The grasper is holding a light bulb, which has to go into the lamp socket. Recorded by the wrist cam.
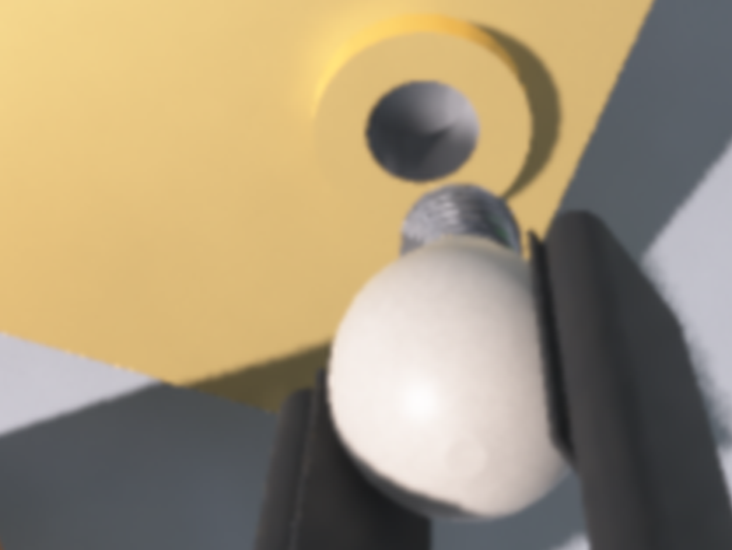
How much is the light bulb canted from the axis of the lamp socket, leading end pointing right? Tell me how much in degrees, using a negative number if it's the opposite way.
3
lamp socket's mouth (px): [422, 132]
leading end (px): [460, 234]
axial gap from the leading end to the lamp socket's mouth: 0.0257 m
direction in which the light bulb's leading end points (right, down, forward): [0.02, -0.26, 0.96]
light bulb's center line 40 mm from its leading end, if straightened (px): [495, 465]
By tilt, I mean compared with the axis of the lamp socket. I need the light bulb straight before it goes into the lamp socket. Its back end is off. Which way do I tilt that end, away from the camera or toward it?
Away from the camera.
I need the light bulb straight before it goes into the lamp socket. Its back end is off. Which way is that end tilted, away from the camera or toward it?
Toward the camera.
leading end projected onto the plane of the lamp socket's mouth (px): [445, 132]
